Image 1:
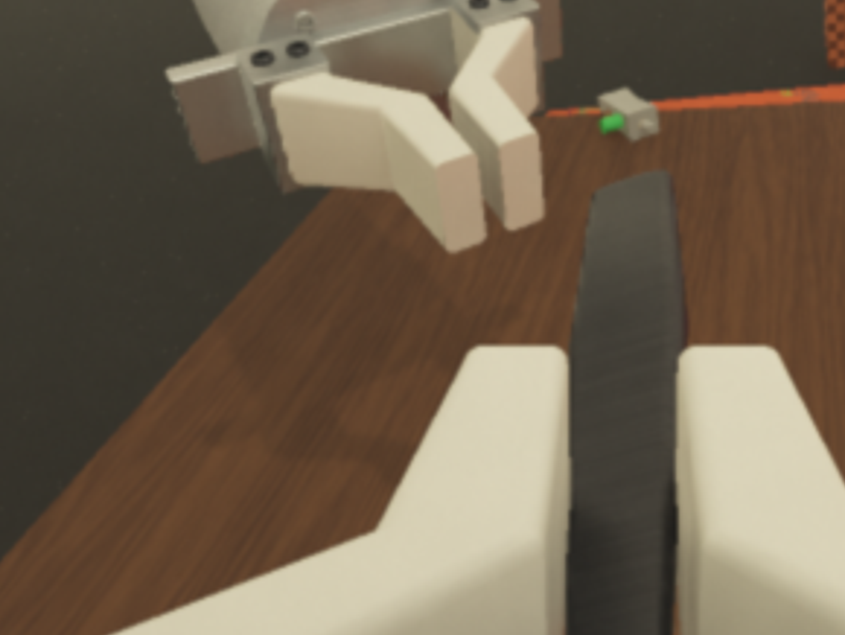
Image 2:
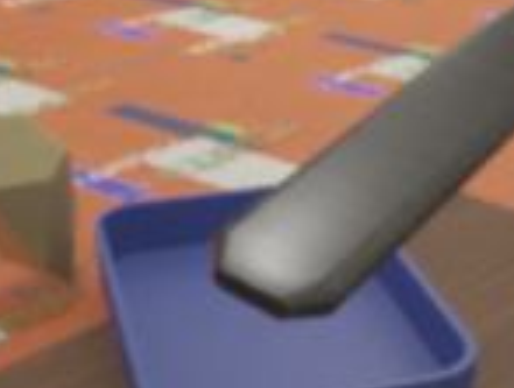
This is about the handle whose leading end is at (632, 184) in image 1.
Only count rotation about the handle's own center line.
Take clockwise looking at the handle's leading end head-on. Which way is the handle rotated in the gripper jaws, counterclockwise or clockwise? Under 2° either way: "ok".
Clockwise
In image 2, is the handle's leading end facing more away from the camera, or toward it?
Toward
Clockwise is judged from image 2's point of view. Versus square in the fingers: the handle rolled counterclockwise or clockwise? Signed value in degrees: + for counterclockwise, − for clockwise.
-19
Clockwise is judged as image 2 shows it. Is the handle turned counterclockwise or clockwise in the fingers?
Clockwise
